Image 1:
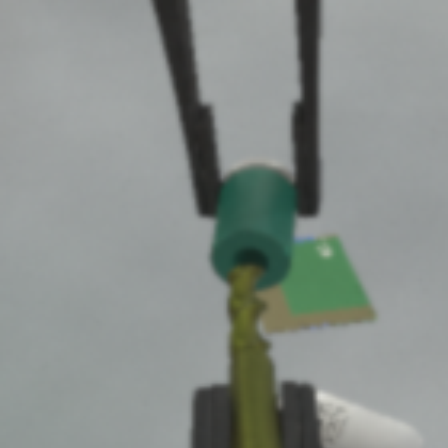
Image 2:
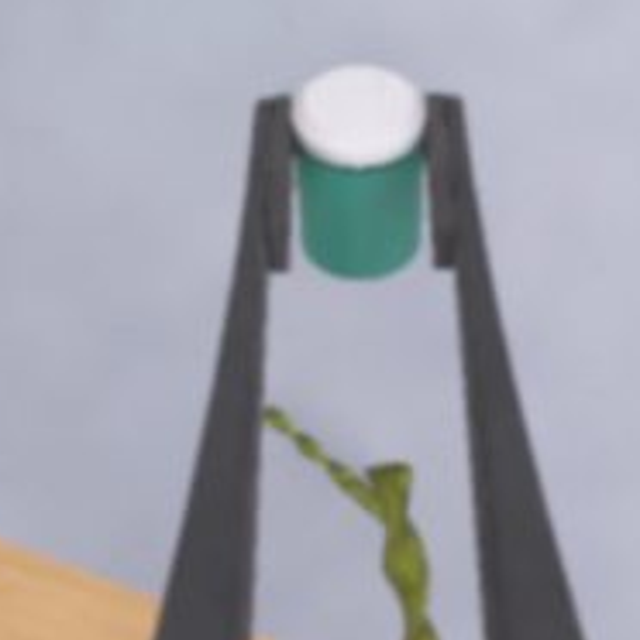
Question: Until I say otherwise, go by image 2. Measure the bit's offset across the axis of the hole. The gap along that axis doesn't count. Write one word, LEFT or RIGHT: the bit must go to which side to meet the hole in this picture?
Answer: LEFT
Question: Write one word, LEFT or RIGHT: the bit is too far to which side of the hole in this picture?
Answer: RIGHT
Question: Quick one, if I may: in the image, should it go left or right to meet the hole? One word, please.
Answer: left
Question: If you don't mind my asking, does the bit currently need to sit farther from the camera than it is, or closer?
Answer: farther
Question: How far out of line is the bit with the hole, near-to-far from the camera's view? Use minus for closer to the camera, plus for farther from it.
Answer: -19.1 mm
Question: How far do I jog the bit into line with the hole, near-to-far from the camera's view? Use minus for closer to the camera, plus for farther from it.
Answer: +19.1 mm
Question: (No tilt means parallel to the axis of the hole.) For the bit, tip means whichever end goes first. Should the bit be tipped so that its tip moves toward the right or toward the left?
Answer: Its tip should move toward the right.
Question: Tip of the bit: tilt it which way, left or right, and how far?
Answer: 8° to the right
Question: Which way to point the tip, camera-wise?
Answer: Toward the camera.
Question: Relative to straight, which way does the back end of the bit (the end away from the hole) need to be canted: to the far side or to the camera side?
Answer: Far side
